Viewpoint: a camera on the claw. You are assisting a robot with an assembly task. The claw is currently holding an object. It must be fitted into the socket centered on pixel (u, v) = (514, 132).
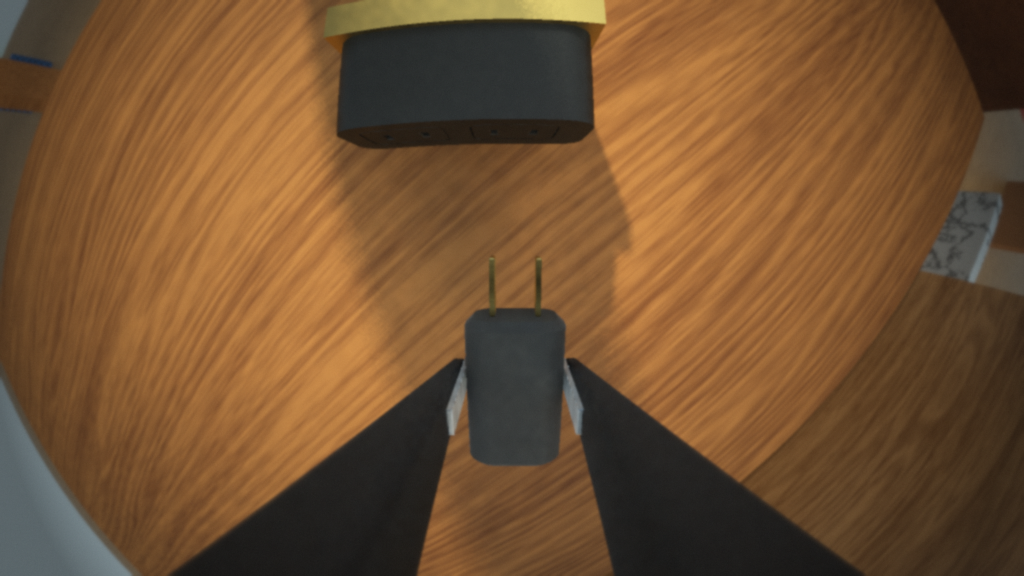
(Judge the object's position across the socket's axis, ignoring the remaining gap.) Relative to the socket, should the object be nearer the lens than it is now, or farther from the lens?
Farther

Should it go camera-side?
No.

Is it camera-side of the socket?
Yes.
